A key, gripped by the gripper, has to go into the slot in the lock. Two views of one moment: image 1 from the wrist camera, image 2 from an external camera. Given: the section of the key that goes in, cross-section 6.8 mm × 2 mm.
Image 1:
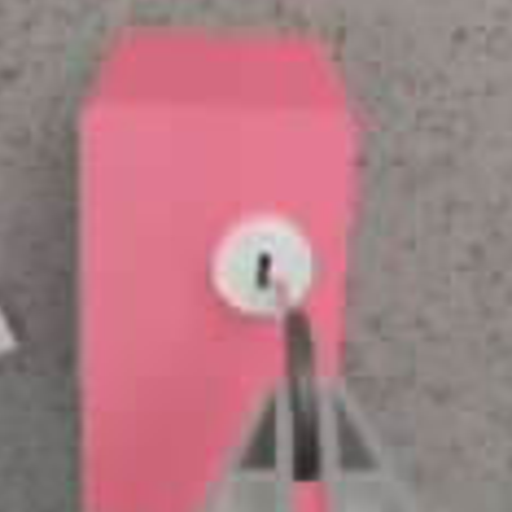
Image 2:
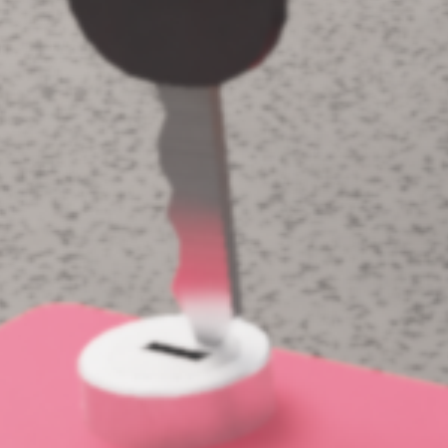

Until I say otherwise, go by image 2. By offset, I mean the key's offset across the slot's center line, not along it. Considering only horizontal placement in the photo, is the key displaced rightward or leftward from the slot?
It's displaced rightward.
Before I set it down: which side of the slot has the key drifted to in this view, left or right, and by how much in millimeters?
Right, 3 millimeters
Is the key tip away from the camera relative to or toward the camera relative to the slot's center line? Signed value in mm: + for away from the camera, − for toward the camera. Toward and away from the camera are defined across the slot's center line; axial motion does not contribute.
+1
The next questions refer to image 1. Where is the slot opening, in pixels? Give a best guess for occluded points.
(263, 270)
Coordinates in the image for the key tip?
(279, 281)
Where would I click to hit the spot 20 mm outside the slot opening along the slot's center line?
(269, 326)
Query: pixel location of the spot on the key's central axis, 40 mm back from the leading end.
(301, 402)
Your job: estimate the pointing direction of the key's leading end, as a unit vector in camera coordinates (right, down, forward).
[-0.08, -0.29, 0.95]
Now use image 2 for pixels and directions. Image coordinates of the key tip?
(211, 342)
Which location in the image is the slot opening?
(175, 351)
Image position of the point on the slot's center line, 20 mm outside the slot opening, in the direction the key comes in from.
(157, 154)
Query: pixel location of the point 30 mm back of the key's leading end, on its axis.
(179, 40)
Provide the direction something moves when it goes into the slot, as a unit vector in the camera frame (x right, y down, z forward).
[0.04, 0.93, 0.36]
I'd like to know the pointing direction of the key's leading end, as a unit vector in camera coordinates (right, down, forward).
[0.06, 0.94, 0.33]
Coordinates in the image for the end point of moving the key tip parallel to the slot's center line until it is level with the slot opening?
(211, 344)
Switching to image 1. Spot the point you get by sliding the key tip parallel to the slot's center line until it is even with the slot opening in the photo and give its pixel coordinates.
(279, 280)
